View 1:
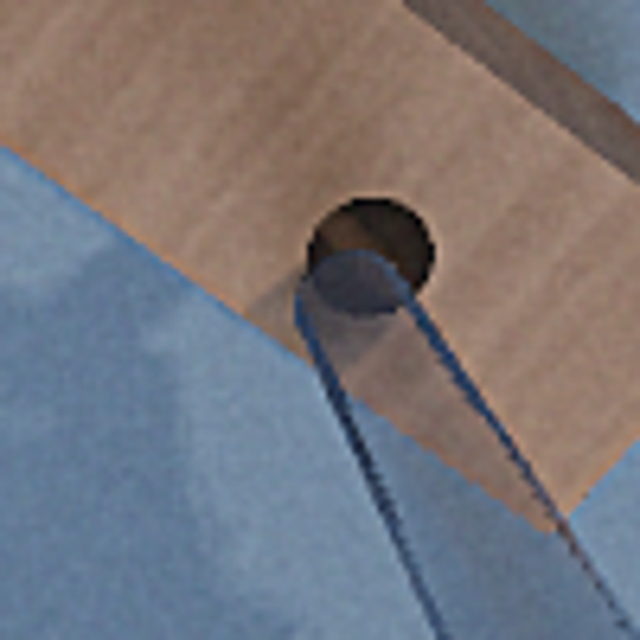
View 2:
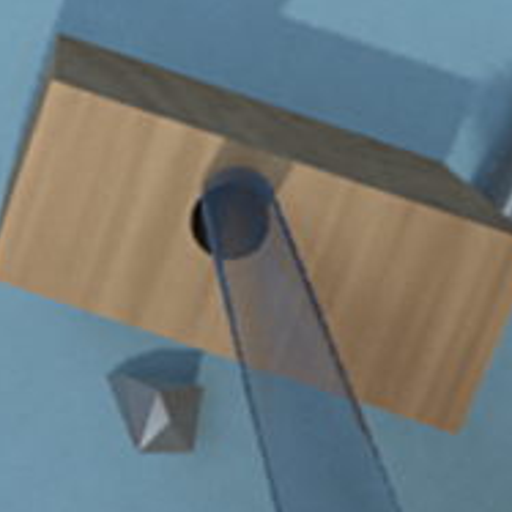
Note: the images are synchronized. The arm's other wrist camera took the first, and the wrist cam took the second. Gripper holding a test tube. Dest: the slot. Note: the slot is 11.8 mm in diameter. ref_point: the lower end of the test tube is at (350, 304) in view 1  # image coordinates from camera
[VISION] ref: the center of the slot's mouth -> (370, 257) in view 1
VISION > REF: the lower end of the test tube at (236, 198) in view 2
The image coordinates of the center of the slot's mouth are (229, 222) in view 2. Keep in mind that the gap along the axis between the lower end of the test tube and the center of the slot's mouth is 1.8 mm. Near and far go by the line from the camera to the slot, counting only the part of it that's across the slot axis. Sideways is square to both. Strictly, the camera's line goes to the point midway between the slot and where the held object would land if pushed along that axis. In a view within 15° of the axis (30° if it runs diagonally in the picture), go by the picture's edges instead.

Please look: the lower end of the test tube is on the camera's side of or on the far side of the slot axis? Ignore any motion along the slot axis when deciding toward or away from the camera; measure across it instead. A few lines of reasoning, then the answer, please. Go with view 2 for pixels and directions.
View 2: tip at (236, 198), slot at (229, 222)
View 1: tip at (350, 304), slot at (370, 257)
Let g be the gap along the axis, d the offset away from view 2's camera, and s the offset to the right in view 2
s ≈ 2.3 mm
In view 2 it looks -2.9 mm out along the axis: 0.34 g + 0.94 d - 0.02 s = -2.9
In view 1 it looks 3.4 mm out along the axis: 0.44 g - 0.86 d - 0.24 s = 3.4
Solving: g = 1.8 mm, d = -3.7 mm
So: Camera's side

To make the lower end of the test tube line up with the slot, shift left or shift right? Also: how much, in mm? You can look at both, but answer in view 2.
Left, 2.3 mm

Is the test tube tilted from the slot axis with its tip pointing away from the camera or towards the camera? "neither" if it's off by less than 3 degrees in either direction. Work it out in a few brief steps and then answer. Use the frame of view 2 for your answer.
Tip at (236, 198)
50 mm back along its center line: (301, 400)
If it were straight, that would be at (302, 342)
The difference has a component of 55.7 px away from the camera
At about 9.15 px/mm, that's 55.7 / 9.15 = 6.1 mm
Its rear end leans asin(6.1 / 50) = 7° that way, so its tip points towards the camera
So: Towards
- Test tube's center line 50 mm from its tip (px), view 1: (494, 563)
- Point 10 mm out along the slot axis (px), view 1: (388, 306)
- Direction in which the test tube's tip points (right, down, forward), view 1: [-0.06, -0.10, 0.99]
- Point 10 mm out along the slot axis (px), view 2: (239, 244)
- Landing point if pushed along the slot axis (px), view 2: (235, 194)
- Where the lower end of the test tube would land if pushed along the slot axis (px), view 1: (347, 295)

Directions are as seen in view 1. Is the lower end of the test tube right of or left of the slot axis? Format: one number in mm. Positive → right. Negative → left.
-3.1

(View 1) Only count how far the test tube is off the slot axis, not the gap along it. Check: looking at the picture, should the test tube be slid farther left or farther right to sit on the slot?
Farther right

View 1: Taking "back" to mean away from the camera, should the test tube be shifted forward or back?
forward

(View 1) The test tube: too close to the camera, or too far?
Too far
